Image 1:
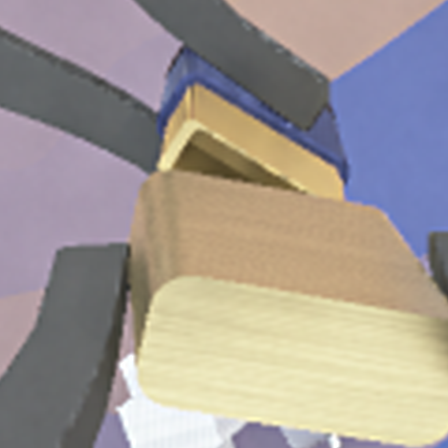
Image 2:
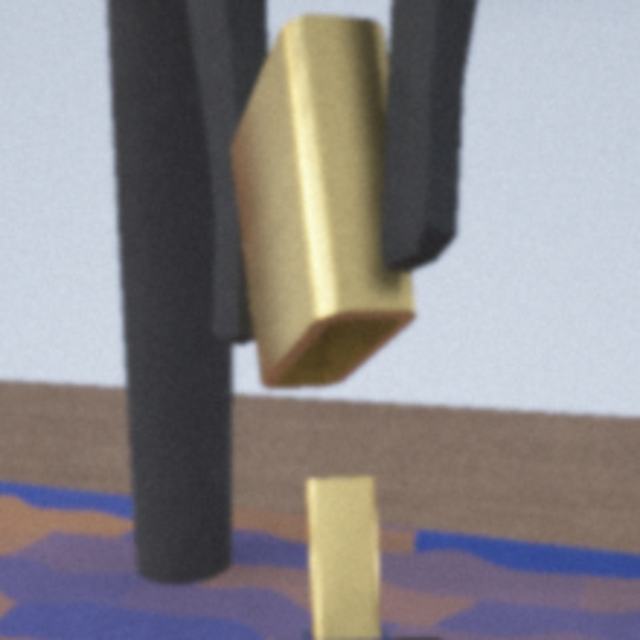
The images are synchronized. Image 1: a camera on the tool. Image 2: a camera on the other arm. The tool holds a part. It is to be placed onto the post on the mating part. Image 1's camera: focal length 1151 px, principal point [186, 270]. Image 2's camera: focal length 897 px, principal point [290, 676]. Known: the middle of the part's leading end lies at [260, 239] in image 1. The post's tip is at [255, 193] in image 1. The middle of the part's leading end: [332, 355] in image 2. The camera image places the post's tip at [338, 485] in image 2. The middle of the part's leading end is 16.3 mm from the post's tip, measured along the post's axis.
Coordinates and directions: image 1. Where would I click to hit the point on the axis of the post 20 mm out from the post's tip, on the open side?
[257, 251]
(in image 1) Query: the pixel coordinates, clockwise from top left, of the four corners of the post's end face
[188, 116], [354, 217], [318, 266], [155, 169]
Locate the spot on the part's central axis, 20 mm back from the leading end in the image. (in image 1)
[286, 309]
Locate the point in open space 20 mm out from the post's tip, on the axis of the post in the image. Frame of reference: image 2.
[332, 325]
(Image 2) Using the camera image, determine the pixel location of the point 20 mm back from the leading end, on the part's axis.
[313, 196]
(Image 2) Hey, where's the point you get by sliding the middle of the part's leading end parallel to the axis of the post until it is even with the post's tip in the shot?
[337, 486]
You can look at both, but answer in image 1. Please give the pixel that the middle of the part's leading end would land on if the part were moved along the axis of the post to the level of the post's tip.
[257, 193]
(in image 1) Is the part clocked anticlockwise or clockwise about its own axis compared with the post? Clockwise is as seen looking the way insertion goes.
anticlockwise
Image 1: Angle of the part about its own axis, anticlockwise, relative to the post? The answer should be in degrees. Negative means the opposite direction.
19.4
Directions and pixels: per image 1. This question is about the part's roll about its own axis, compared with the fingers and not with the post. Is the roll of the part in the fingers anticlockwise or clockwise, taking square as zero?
clockwise
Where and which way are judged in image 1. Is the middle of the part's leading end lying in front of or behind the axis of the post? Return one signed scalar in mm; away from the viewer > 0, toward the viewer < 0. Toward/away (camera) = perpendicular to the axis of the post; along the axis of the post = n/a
0.1
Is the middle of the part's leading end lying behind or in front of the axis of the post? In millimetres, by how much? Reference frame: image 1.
0.1 mm behind
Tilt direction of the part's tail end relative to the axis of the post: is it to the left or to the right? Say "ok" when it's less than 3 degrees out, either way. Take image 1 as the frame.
right
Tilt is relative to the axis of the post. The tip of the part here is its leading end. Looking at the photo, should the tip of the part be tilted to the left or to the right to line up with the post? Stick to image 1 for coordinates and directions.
To the right.
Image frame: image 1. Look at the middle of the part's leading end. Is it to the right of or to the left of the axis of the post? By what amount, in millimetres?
0.3 mm right
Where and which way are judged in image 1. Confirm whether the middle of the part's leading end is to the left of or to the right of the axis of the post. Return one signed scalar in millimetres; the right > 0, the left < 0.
0.3
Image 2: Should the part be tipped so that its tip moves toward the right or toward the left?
Its tip should move toward the left.
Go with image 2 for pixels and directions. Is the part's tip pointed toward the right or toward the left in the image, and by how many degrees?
Toward the right, 4.5°
